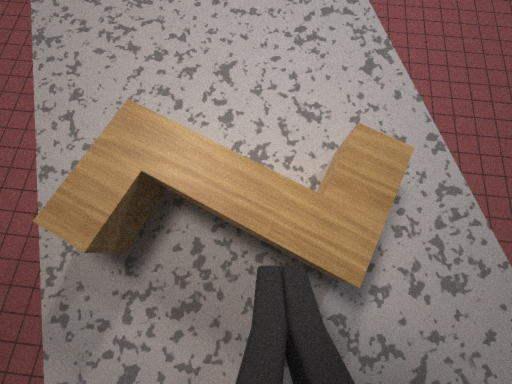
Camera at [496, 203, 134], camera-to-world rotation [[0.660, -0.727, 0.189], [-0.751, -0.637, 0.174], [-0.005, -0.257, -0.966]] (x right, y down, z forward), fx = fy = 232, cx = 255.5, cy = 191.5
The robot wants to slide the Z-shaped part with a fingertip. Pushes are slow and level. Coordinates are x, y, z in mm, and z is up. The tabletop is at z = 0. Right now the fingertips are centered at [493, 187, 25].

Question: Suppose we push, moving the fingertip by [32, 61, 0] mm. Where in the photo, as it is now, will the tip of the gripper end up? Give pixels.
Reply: [229, 149]

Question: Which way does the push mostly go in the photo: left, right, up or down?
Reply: up

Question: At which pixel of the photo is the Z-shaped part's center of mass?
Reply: [234, 191]

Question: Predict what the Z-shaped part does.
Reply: It slides, and turns counterclockwise by about 30° (seen from above).

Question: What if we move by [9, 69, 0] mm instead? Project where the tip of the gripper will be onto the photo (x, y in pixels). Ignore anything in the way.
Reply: [185, 171]
